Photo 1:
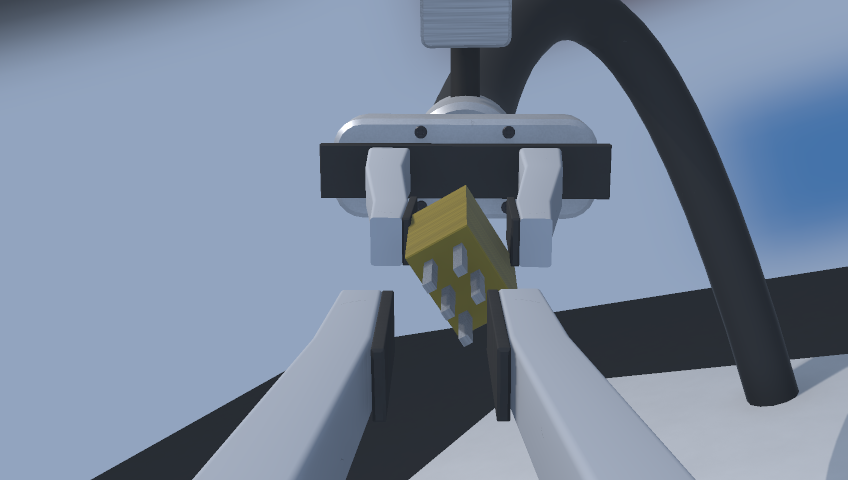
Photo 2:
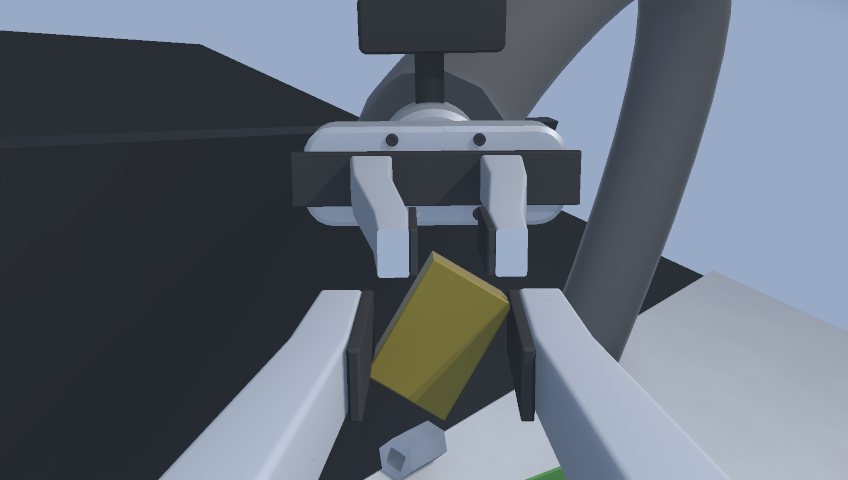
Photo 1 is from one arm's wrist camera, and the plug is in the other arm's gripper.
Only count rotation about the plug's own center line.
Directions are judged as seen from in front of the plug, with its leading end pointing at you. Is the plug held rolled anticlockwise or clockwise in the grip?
anticlockwise

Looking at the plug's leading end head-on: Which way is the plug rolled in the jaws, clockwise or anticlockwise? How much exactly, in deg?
31 deg anticlockwise

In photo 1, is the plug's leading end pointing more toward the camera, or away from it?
toward
